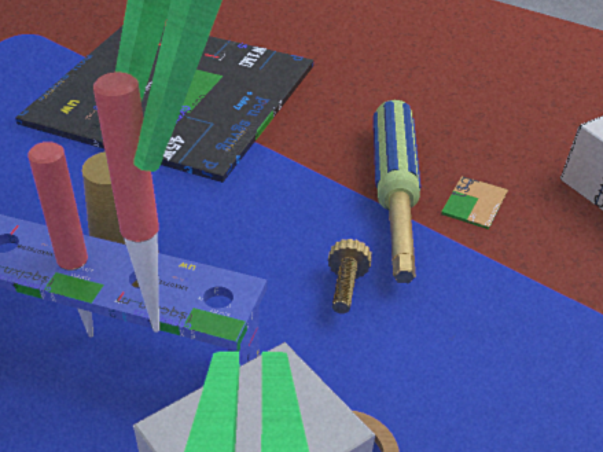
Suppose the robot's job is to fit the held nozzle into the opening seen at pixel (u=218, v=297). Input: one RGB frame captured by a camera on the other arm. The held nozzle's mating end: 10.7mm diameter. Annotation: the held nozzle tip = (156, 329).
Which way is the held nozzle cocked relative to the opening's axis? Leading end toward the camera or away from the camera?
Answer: toward
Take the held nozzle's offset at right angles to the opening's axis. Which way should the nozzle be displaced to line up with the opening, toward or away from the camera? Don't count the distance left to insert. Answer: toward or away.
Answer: away
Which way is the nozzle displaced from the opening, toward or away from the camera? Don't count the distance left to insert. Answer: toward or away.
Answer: toward
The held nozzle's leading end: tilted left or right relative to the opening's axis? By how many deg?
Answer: 0.7 degrees right
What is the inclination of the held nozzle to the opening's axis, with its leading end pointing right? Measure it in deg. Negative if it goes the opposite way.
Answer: +0.7
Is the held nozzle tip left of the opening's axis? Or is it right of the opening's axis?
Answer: left
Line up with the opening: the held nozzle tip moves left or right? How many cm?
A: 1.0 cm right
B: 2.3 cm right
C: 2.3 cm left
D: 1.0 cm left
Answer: B
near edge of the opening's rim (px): (219, 308)
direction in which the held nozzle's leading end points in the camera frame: [0.02, 0.69, 0.72]
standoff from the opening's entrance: 0.1 cm
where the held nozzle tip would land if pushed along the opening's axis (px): (156, 332)
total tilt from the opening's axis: 2.9 degrees
